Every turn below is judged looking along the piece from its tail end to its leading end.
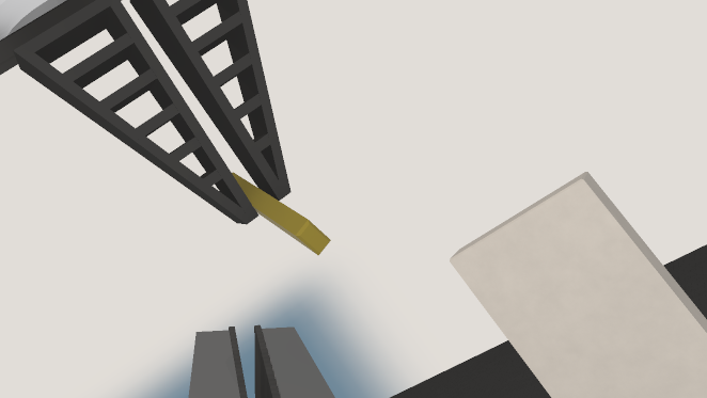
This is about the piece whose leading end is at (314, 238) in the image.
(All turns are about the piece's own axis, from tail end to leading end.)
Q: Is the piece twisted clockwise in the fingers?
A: yes
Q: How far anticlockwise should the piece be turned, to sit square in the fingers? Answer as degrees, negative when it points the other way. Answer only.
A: 18
